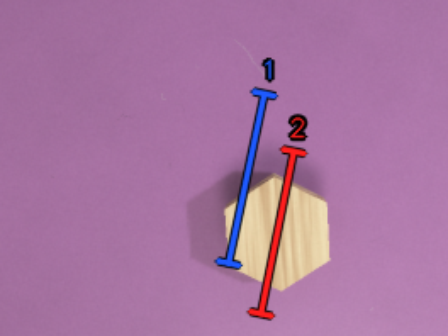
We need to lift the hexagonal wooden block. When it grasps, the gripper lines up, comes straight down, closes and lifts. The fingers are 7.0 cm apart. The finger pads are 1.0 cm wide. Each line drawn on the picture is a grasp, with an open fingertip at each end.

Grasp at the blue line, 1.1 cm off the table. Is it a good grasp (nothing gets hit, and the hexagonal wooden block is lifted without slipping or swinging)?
No
